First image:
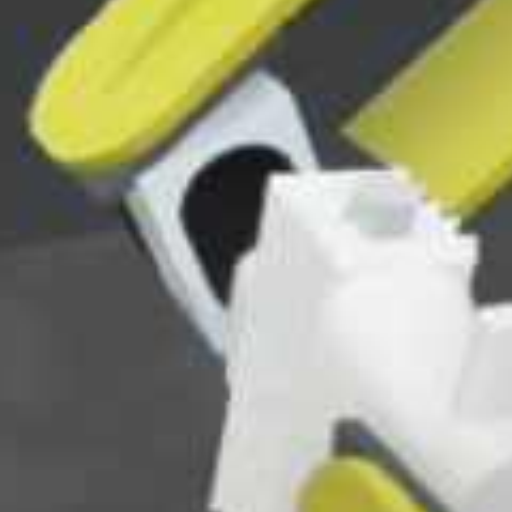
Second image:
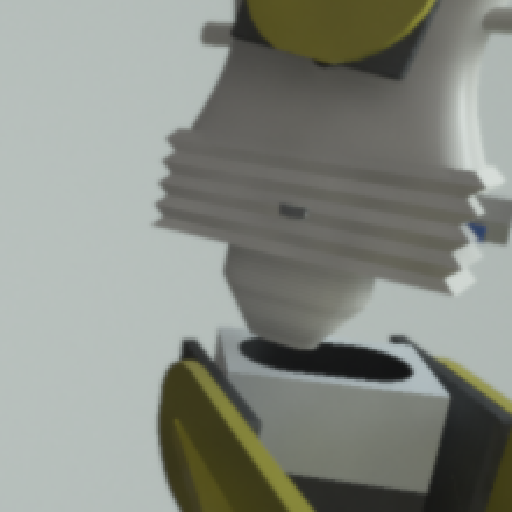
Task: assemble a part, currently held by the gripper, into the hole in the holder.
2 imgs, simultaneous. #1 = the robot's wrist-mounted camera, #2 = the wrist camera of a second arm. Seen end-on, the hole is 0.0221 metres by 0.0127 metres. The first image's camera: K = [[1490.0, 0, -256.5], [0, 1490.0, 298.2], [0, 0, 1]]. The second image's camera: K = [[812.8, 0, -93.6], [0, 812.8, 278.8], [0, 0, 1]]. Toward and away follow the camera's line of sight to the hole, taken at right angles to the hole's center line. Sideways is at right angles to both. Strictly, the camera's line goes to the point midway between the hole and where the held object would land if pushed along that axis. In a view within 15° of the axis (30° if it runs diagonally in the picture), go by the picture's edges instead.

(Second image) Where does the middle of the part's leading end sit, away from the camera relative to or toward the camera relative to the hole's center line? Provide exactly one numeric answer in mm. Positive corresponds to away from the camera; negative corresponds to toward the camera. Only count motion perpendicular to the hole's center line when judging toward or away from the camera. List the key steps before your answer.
The second image: tip at (280, 338), hole at (323, 358)
The first image: tip at (254, 285), hole at (252, 232)
Let g be the gap along the axis, d the offset away from the second image's camera, and s the offset to the right in the second image
s ≈ -5.7 mm
In the second image it looks 1.6 mm out along the axis: 0.93 g + 0.36 d + 0.01 s = 1.6
In the first image it looks -3.4 mm across the axis (right is positive): -0.9 d + 0.44 s = -3.4
Solving: g = 1.4 mm, d = 1.0 mm
Answer: 1.0

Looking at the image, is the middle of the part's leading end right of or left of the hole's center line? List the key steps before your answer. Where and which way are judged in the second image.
Tip at (280, 338), hole at (323, 358)
Gap along the axis ≈ 1.4 mm
Pushed straight in, it lands at (279, 347)
Its miss has a component of 44.8 px left
Scale that way ≈ 7.93 px/mm
Offset = 44.8 / 7.93 = 5.6 mm
Answer: Left

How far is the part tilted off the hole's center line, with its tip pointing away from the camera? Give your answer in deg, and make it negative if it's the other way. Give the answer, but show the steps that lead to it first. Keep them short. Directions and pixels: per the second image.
If it were straight, the part would be seen about 69° from end-on
It's seen about 74° from end-on
Its back end leans 74 - 69 = 5° away from the camera, so its tip points toward the camera
Answer: -5

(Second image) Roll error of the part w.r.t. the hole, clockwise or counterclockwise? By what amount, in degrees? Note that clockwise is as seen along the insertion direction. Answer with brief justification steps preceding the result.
Across its tip, its midline runs from (250, 329) to (313, 348)
Matched to the hole, that would run from (248, 333) to (314, 344)
So it's rolled about 28° clockwise
Answer: 28° clockwise

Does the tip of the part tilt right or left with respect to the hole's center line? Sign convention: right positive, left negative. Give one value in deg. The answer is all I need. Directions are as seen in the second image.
-3

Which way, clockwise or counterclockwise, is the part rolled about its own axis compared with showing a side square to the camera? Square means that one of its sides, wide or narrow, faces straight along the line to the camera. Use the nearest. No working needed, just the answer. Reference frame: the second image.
Clockwise
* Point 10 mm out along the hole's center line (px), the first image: (297, 282)
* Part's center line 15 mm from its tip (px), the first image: (310, 364)
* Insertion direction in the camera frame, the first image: [-0.15, -0.53, 0.83]
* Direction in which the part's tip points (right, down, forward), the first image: [-0.07, -0.51, 0.86]
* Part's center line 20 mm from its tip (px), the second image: (312, 200)
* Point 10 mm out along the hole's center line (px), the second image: (335, 290)
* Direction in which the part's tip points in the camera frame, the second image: [-0.09, 0.96, 0.28]
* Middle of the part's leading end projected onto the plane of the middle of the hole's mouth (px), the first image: (248, 278)

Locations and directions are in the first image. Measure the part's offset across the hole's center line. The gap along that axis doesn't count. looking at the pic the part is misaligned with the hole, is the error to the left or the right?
to the left
